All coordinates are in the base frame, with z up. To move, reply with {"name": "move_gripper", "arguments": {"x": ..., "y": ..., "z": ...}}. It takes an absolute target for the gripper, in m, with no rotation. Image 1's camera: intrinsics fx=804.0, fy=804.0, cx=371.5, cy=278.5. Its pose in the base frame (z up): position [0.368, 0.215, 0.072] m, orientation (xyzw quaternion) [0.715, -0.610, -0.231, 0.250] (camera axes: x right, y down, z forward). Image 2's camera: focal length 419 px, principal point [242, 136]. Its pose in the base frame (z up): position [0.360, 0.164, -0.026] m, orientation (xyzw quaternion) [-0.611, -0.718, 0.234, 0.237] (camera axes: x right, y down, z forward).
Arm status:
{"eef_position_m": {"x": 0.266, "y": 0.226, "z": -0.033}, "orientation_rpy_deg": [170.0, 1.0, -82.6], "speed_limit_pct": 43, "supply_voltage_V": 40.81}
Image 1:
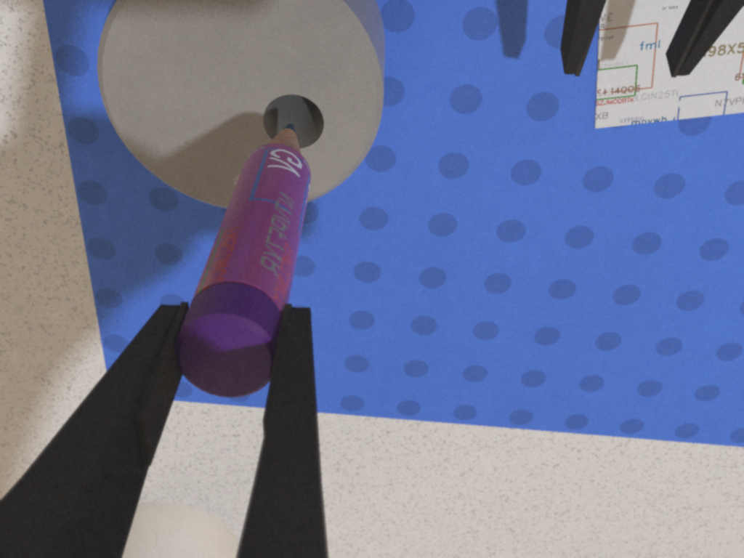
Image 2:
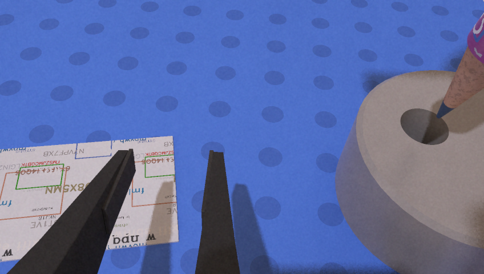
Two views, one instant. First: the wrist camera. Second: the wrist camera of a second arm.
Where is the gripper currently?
{"x": 0.266, "y": 0.226, "z": -0.033}

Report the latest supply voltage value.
40.81 V
